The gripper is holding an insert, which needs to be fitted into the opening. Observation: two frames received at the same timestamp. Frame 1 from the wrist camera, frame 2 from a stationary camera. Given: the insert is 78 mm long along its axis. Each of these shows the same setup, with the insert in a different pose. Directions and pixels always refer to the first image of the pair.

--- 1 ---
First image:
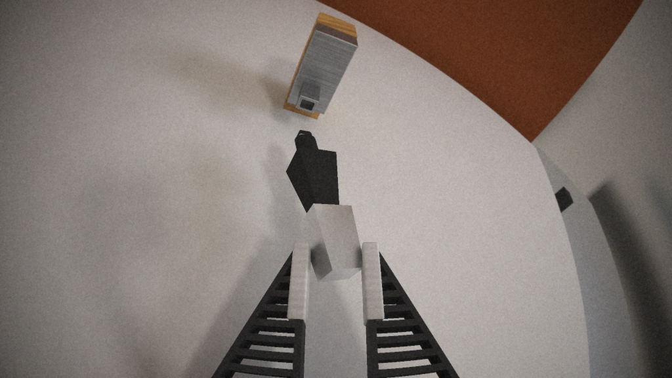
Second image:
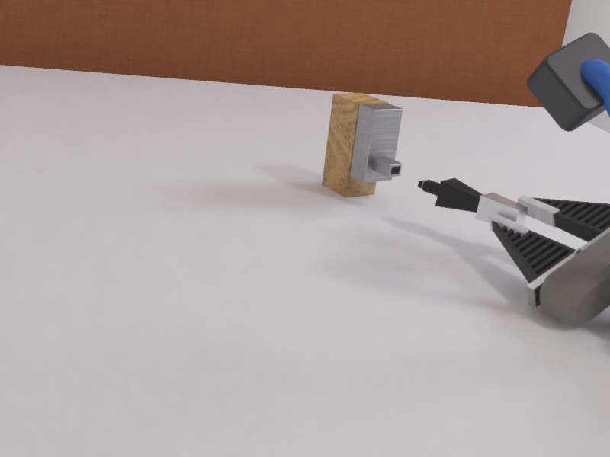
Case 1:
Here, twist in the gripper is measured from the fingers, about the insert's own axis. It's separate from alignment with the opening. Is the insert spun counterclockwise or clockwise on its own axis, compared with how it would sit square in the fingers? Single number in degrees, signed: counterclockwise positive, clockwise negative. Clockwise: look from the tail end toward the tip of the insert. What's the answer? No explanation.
-27

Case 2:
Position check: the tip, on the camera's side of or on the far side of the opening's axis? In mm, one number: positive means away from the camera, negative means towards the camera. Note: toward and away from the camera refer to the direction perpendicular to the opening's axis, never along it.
1

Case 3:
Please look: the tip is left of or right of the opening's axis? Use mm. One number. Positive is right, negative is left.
0

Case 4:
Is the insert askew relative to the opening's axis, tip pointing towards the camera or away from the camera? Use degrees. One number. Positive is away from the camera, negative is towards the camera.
-5

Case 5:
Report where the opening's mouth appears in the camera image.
(307, 105)

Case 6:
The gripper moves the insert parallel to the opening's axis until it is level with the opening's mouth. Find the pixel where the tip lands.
(307, 107)

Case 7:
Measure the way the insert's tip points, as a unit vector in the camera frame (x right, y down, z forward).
[-0.25, -0.81, 0.54]

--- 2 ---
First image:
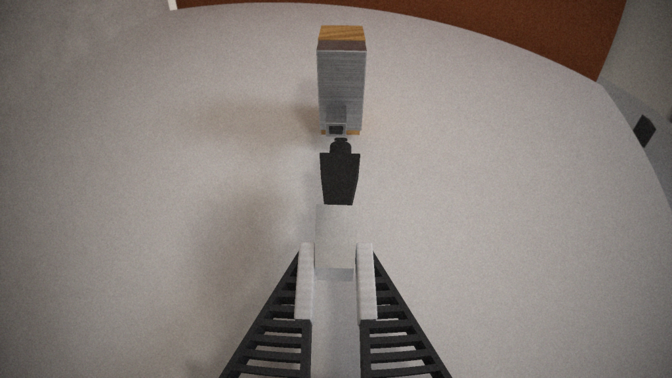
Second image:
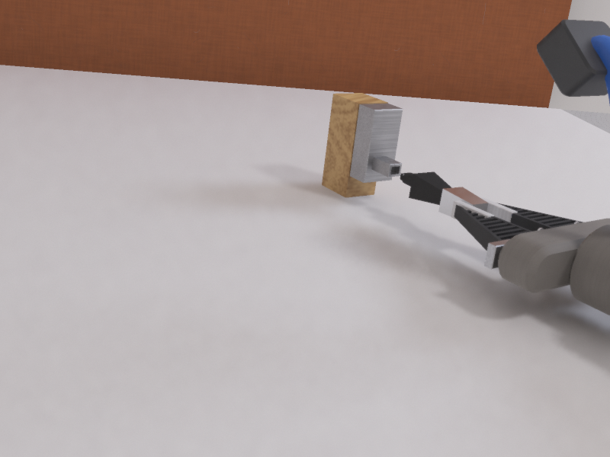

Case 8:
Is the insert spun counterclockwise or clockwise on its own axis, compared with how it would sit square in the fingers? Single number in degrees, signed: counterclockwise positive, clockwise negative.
0

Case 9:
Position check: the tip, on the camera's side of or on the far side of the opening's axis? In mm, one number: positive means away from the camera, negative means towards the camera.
2

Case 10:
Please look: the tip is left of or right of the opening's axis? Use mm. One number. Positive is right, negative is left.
3

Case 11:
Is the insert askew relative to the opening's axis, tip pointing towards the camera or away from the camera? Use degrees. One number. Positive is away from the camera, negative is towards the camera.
-1

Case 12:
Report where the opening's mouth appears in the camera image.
(335, 130)

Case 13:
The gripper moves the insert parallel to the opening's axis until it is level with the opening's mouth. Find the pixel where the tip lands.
(341, 133)

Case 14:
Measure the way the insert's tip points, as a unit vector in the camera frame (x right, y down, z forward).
[0.04, -0.76, 0.64]
